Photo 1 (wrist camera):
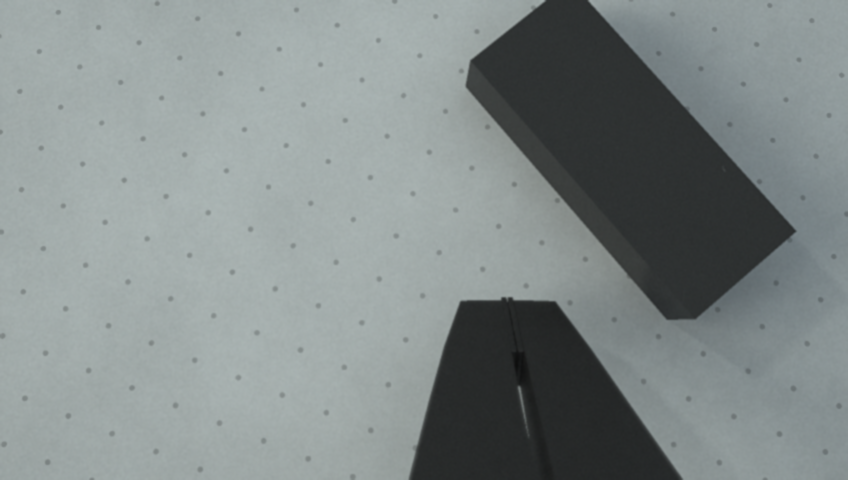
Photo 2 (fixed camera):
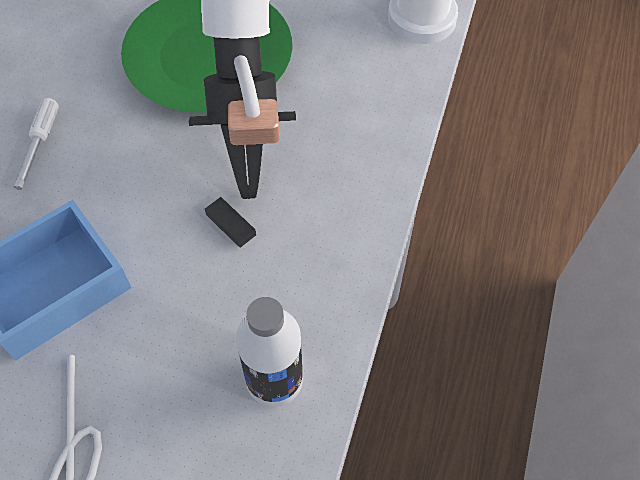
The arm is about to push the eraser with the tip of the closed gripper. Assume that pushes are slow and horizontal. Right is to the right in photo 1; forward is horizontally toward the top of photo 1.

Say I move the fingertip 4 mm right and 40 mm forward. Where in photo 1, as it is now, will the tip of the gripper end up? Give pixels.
(521, 89)

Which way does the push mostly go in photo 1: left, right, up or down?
up

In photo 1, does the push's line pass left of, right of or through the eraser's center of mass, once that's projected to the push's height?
Left of it

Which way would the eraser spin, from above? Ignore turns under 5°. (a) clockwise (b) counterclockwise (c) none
a

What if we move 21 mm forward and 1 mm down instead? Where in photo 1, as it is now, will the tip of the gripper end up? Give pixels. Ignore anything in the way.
(502, 197)

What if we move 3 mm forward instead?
(505, 294)
